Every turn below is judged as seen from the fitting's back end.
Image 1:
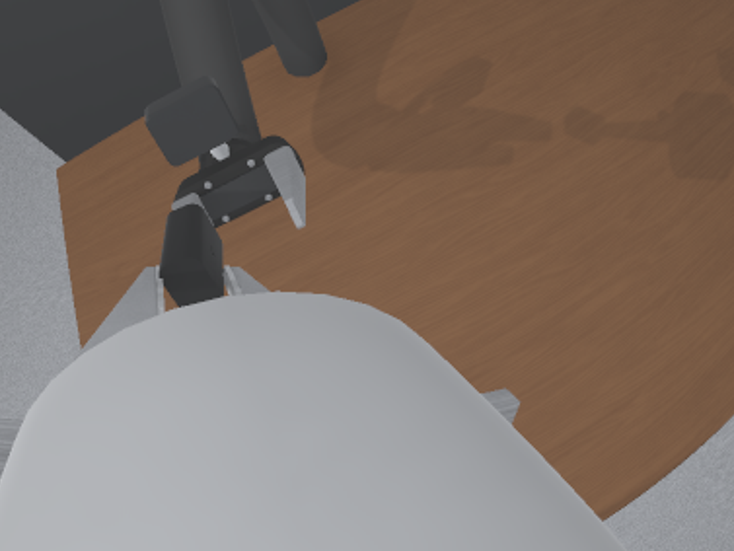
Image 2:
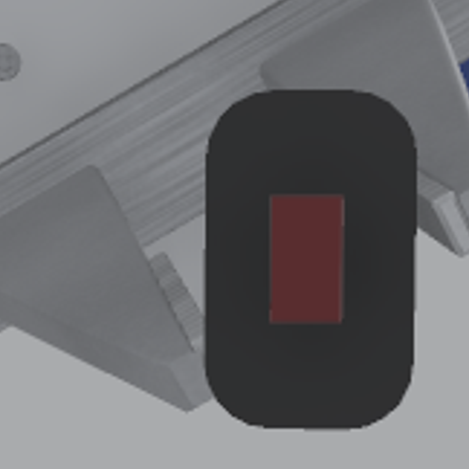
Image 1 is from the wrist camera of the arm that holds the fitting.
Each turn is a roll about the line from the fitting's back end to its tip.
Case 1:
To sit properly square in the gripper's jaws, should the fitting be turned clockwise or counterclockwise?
clockwise

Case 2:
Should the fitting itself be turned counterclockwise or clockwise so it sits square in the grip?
clockwise

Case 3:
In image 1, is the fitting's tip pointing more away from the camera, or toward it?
away
